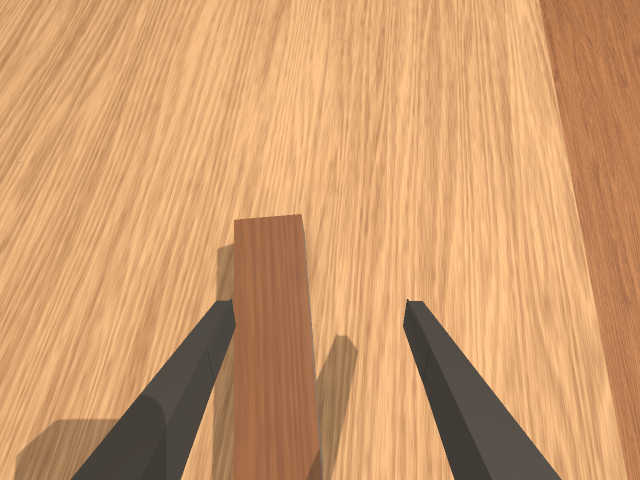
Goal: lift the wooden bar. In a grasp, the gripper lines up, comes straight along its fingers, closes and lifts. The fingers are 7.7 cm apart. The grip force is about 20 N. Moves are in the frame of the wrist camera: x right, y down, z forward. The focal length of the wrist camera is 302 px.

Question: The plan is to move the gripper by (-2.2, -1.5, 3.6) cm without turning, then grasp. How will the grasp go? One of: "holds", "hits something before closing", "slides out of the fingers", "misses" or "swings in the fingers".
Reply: holds

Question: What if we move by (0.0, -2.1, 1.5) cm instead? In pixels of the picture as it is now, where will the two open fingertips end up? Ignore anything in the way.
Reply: (242, 263) and (396, 263)

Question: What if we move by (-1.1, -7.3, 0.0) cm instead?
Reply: (210, 150) and (381, 150)
